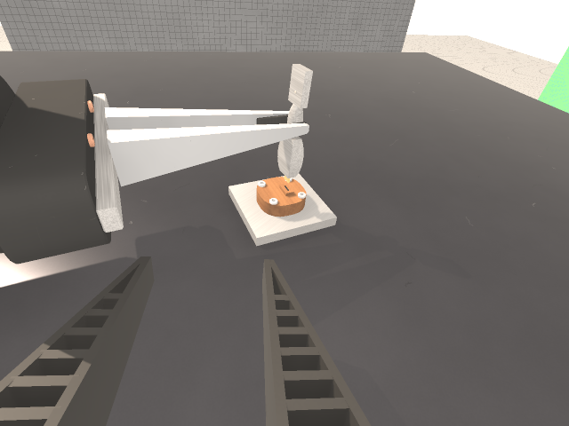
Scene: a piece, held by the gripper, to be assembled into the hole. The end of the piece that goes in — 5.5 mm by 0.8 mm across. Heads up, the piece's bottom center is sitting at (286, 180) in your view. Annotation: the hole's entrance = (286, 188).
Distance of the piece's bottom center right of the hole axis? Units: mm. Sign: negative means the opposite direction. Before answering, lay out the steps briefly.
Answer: Bottom at (286, 180), hole at (286, 188)
Gap along the axis ≈ 8.3 mm
Pushed straight in, it lands at (285, 191)
Its miss has a component of 0.6 px left
Scale that way ≈ 1.56 px/mm
Offset = 0.6 / 1.56 = 0.4 mm
Final answer: -0.4

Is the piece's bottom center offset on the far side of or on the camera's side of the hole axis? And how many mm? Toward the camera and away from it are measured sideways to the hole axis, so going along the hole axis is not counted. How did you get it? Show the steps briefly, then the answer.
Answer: Bottom at (286, 180), hole at (286, 188)
Gap along the axis ≈ 8.3 mm
Pushed straight in, it lands at (285, 191)
Its miss has a component of 3.6 px towards the camera
Scale that way ≈ 0.9 px/mm
Offset = 3.6 / 0.9 = 4.0 mm
Final answer: Camera's side, 4.0 mm

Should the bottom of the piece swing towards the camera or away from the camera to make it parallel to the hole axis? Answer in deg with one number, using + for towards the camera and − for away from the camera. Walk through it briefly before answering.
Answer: Bottom at (286, 180)
50 mm back along its center line: (297, 100)
If it were straight, that would be at (294, 100)
The difference has a component of 0.7 px away from the camera
At about 0.69 px/mm, that's 0.7 / 0.69 = 1.0 mm
Its tail end leans asin(1.0 / 50) = 1° that way, so its bottom points towards the camera
Final answer: -1

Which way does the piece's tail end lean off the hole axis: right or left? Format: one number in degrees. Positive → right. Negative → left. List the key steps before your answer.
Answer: Bottom at (286, 180)
50 mm back along its center line: (297, 100)
If it were straight, that would be at (294, 100)
The difference has a component of 3.9 px right
At about 1.92 px/mm, that's 3.9 / 1.92 = 2.0 mm
Its tail end leans asin(2.0 / 50) = 2° that way, so its bottom points left
Final answer: 2

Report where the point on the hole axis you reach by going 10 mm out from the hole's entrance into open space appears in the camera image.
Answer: (287, 175)

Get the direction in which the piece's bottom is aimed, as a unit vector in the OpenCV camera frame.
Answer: [-0.11, 0.78, 0.62]
